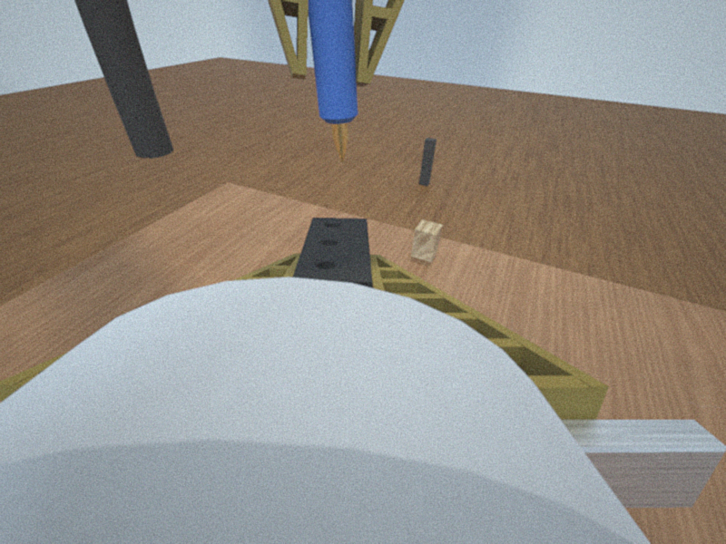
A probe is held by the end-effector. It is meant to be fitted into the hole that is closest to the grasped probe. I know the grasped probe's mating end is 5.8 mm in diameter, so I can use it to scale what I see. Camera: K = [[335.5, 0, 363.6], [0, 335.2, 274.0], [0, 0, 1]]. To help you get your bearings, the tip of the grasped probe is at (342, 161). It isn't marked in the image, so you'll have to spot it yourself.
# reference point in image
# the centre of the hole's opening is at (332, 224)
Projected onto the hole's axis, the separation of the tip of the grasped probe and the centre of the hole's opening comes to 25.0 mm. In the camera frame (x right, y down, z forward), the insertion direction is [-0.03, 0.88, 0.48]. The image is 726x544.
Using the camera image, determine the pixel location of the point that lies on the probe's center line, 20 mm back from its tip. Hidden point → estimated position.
(337, 104)
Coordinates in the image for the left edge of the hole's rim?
(325, 224)
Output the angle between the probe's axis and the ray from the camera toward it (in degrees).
72°
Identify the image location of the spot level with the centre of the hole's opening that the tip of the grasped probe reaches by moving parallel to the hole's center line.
(342, 222)
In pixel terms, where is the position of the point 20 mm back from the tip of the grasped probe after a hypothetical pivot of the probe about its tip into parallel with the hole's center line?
(342, 103)
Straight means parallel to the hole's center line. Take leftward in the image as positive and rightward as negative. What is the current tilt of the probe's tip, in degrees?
-5°
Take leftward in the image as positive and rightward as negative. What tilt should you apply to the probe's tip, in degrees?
5°
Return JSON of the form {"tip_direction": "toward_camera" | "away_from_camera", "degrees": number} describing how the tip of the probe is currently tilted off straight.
{"tip_direction": "away_from_camera", "degrees": 7}
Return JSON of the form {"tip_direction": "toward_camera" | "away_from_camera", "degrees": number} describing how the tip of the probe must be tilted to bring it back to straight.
{"tip_direction": "toward_camera", "degrees": 7}
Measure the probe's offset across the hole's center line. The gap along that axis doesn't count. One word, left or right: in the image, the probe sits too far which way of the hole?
right
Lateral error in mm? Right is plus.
4 mm
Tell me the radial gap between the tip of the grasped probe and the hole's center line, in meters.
0.004 m
